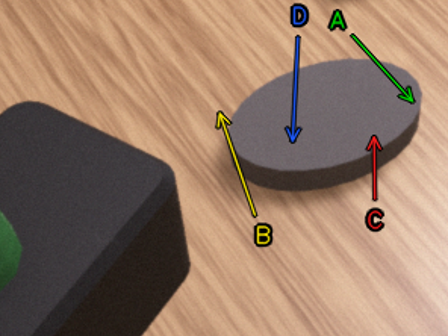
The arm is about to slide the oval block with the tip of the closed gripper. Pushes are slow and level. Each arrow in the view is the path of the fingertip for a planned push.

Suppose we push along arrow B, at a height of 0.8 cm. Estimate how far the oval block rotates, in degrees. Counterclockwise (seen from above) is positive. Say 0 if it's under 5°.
-37
